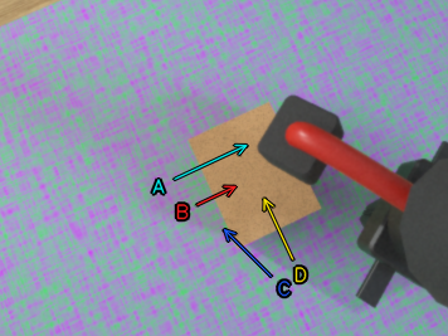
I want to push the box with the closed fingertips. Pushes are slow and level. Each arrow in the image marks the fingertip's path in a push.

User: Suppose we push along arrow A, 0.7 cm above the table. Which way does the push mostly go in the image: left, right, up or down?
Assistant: right

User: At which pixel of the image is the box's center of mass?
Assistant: [253, 175]

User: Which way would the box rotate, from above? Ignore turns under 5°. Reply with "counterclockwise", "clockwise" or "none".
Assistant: clockwise
